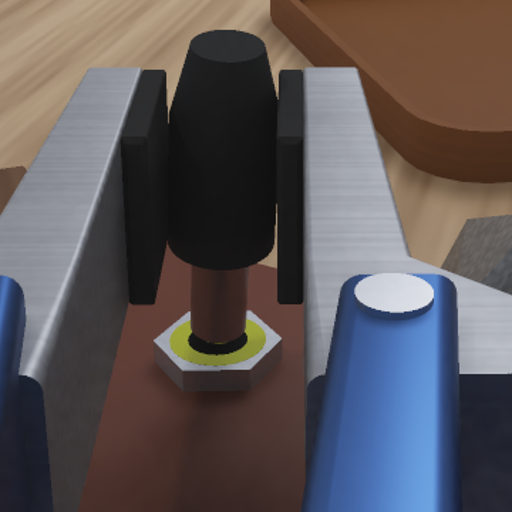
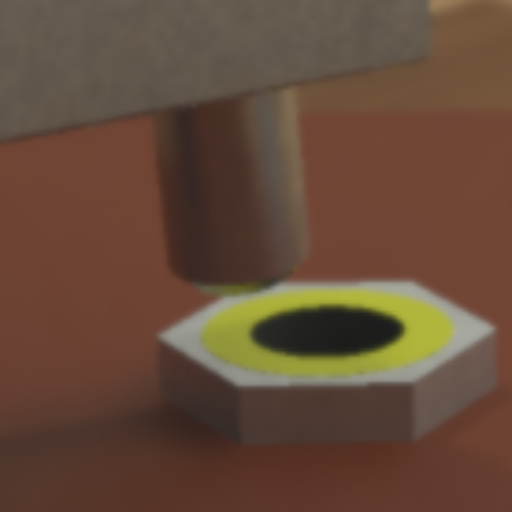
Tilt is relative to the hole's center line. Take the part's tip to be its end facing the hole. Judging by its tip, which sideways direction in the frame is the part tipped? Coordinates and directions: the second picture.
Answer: Right

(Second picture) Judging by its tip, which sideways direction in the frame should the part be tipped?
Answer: Left

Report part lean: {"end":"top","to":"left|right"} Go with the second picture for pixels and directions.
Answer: {"end":"top","to":"left"}

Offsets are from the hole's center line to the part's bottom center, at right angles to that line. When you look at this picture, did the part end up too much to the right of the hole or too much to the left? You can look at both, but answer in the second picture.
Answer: left

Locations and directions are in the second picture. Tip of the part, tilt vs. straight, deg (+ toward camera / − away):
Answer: -6.1°

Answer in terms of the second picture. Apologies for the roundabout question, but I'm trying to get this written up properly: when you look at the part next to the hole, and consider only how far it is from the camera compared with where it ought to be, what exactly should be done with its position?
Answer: Move it farther from the camera

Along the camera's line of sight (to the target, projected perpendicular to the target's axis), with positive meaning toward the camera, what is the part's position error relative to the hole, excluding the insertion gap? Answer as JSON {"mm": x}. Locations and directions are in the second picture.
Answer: {"mm": 2.0}

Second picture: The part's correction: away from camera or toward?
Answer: Away from the camera.
